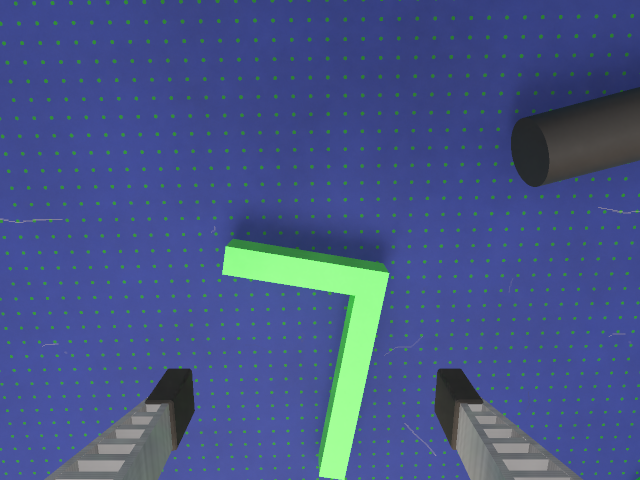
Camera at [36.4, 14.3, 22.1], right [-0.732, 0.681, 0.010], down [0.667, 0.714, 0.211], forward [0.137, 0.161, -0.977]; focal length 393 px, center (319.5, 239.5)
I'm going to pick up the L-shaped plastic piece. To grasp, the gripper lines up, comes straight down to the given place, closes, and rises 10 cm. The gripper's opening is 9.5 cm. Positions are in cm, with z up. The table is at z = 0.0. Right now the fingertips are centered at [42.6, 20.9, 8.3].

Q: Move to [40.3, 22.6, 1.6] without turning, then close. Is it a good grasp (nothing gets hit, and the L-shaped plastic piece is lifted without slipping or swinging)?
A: Yes
